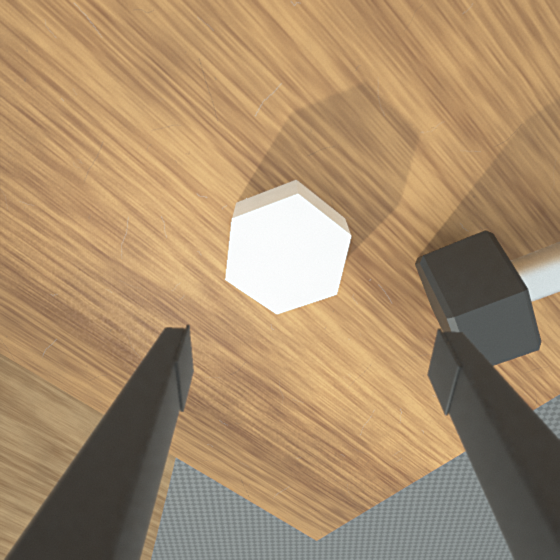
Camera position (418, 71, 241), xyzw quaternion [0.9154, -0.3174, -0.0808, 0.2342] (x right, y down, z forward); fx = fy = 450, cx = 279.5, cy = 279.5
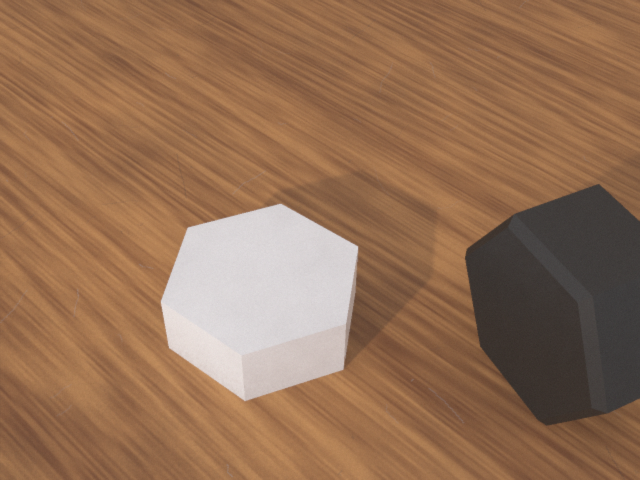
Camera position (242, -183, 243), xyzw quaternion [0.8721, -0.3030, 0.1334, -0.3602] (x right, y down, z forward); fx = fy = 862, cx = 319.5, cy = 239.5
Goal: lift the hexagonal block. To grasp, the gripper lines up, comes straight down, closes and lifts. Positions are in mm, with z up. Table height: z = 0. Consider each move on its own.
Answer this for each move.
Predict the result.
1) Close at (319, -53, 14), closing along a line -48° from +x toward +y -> The fingers miss it, and close on air.
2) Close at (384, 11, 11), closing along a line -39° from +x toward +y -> It slips out as the fingers close.
